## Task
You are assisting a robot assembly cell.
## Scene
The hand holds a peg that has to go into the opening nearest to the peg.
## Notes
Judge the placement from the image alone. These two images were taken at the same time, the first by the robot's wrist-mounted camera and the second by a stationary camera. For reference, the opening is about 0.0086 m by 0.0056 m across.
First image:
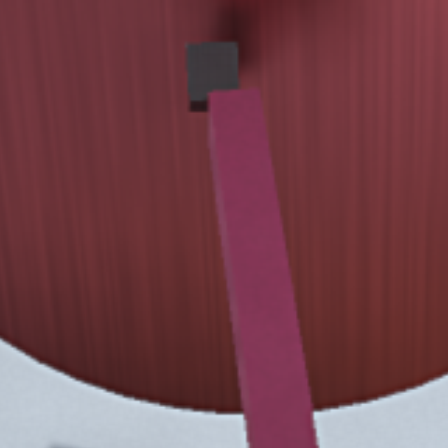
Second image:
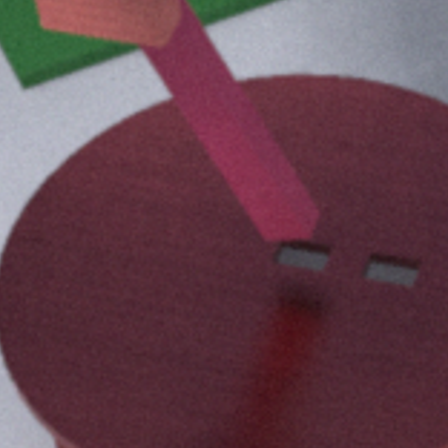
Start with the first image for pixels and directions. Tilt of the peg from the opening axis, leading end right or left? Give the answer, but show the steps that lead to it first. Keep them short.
Leading end at [233, 116]
30 mm back along its center line: [270, 369]
If it were straight, that would be at [233, 300]
The difference has a component of 39.3 px right
At about 11.45 px/mm, that's 39.3 / 11.45 = 3.4 mm
Its back end leans asin(3.4 / 30) = 7° that way, so its leading end points left
So: left
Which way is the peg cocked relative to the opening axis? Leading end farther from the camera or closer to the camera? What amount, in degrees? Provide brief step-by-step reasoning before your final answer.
If it were straight, the peg would be seen about 31° from end-on
It's seen about 49° from end-on
Its back end leans 49 - 31 = 18° farther from the camera, so its leading end points closer to the camera
So: 18° closer
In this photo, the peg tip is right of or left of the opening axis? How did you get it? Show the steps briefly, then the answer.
Leading end at [233, 116], opening at [212, 77]
Gap along the axis ≈ 8.5 mm
Pushed straight in, it lands at [233, 75]
Its miss has a component of 20.6 px right
Scale that way ≈ 9.24 px/mm
Offset = 20.6 / 9.24 = 2.2 mm
So: right
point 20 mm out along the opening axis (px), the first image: [210, 180]
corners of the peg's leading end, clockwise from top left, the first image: [208, 91], [259, 88], [257, 140], [208, 144]
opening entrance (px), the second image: [302, 253]
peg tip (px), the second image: [292, 226]
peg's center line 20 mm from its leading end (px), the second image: [238, 141]
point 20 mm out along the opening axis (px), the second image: [289, 163]
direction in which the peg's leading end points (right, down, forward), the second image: [0.37, 0.54, 0.75]
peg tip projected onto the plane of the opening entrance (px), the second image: [298, 264]
